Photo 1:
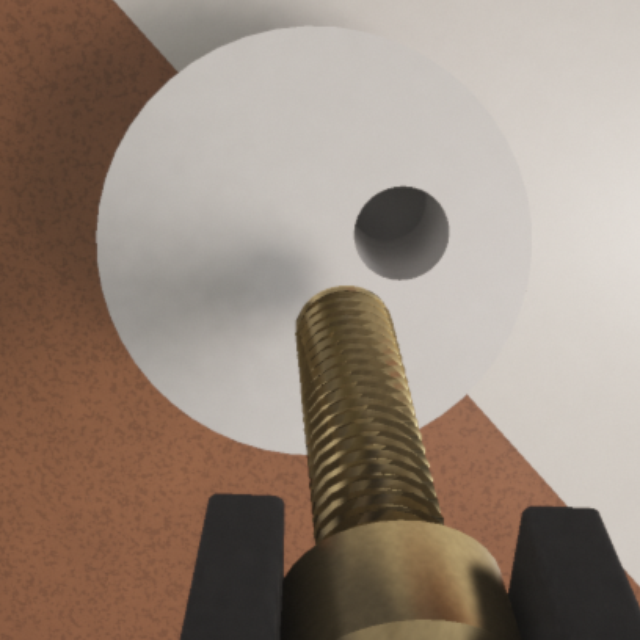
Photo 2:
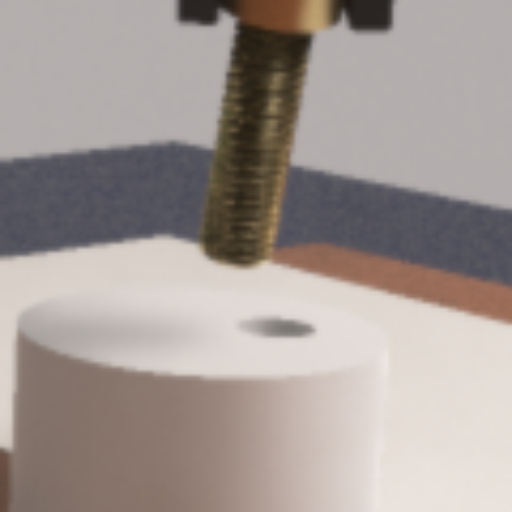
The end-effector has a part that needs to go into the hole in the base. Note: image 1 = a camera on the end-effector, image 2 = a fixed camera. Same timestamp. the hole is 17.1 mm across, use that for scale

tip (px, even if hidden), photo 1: (343, 324)
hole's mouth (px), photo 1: (401, 234)
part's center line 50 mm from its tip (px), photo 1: (383, 564)
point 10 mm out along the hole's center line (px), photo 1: (406, 244)
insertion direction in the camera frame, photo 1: [0.04, -0.30, 0.95]
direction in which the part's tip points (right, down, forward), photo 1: [-0.04, -0.56, 0.83]
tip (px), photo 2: (234, 250)
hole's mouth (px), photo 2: (275, 327)
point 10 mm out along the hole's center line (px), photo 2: (279, 282)
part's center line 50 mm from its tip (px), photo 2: (274, 29)
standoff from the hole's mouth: 18.8 mm
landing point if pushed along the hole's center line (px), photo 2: (229, 338)
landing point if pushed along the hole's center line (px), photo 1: (341, 295)
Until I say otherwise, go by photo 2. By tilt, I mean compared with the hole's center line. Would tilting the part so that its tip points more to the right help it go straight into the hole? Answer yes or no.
yes
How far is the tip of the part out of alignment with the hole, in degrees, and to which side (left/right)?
6 degrees, left
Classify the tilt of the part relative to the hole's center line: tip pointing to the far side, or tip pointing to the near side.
far side
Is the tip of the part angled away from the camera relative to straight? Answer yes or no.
yes
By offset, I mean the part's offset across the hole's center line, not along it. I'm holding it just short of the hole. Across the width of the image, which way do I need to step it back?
To the right.
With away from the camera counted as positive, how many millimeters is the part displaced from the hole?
-12.3 mm
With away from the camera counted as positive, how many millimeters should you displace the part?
12.3 mm
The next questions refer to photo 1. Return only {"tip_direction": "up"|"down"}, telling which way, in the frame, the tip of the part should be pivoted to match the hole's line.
{"tip_direction": "down"}
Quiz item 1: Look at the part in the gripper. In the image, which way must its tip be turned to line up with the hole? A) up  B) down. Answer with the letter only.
B
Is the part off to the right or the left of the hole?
It's off to the left.
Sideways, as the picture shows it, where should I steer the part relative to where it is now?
Further right
